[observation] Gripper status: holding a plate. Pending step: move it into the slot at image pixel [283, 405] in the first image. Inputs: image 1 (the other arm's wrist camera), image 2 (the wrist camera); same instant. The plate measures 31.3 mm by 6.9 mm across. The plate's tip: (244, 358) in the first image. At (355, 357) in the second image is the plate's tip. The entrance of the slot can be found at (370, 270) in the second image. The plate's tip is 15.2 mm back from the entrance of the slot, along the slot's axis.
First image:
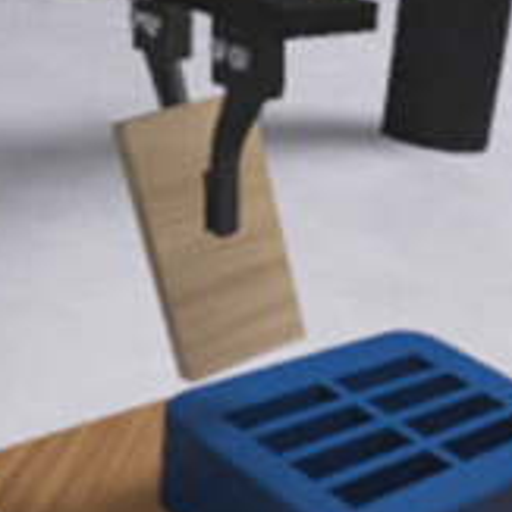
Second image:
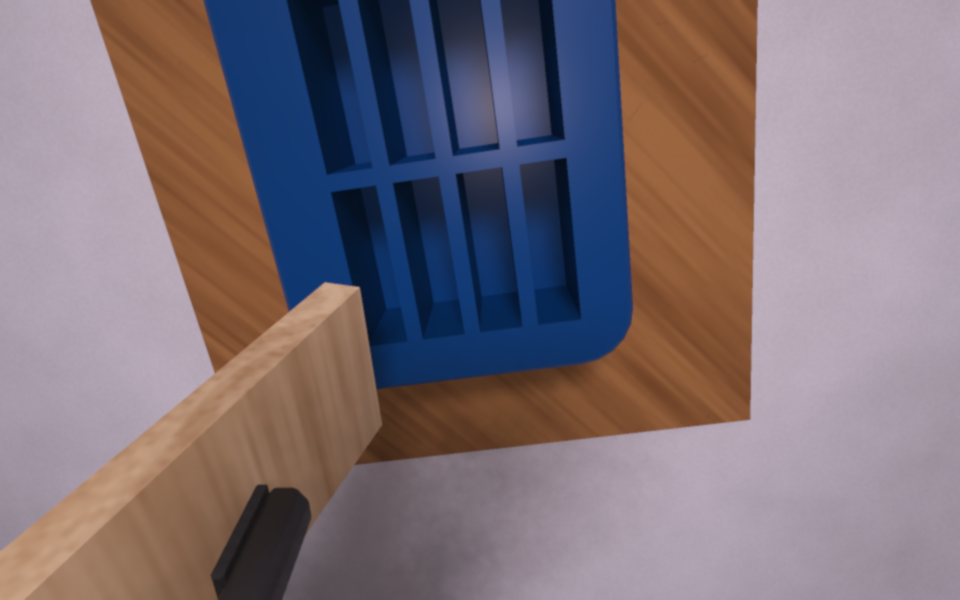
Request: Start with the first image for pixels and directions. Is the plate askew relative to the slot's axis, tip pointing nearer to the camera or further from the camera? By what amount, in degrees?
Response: Nearer, 8 degrees
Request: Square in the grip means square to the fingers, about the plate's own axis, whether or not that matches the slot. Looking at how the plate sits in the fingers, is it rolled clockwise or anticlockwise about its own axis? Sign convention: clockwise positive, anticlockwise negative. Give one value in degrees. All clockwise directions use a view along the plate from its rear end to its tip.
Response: -2
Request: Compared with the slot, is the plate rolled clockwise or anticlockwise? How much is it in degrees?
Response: Clockwise, 8 degrees
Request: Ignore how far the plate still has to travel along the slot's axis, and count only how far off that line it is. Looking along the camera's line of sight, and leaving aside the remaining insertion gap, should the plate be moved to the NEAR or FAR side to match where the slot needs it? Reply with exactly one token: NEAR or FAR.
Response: FAR
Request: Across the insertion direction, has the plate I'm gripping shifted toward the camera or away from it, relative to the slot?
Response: It has shifted toward the camera.
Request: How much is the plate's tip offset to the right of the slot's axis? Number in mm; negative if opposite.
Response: -10.7
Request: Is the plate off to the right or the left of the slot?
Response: It's off to the left.
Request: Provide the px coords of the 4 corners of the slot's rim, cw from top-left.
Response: (218, 414), (320, 382), (344, 397), (242, 431)
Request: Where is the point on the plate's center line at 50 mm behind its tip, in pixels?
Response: (192, 150)
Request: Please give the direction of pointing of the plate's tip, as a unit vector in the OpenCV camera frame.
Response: [0.22, 0.88, 0.43]
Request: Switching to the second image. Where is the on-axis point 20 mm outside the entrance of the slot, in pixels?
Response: (346, 301)
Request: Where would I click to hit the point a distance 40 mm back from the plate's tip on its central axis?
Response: (198, 535)
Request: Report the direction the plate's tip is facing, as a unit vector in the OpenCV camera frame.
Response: [0.32, -0.48, 0.82]
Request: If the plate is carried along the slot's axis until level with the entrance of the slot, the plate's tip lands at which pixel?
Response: (372, 327)
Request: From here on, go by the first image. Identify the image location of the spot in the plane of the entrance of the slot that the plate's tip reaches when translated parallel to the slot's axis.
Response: (237, 414)
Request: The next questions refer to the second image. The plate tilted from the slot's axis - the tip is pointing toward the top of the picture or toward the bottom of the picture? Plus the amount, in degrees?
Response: Up, 11 degrees
